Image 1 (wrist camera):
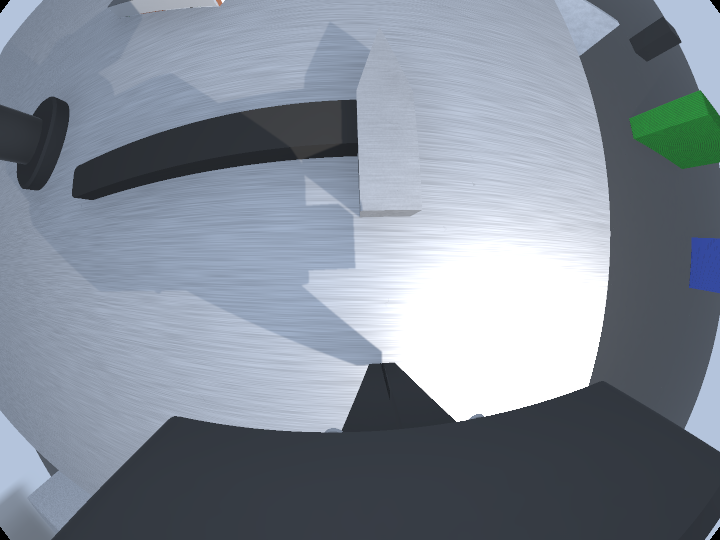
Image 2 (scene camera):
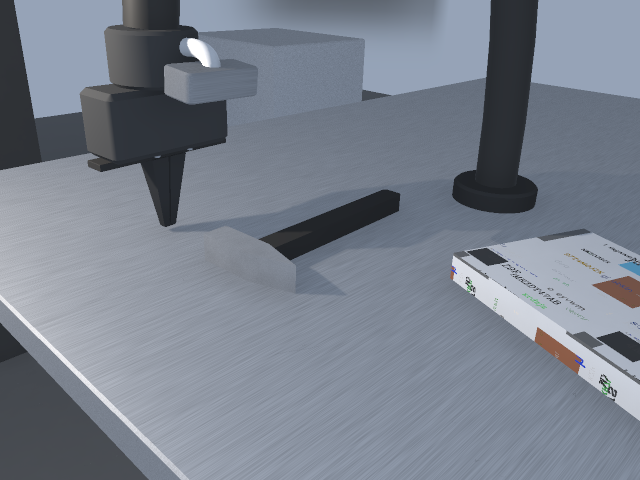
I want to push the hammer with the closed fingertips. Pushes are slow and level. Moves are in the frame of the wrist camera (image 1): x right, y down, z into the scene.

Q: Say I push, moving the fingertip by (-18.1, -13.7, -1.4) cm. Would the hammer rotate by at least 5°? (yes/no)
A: yes

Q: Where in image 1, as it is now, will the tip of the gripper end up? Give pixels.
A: (108, 139)

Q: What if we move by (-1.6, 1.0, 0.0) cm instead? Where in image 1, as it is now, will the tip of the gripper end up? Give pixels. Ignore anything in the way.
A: (350, 387)

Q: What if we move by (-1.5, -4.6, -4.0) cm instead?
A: (346, 277)
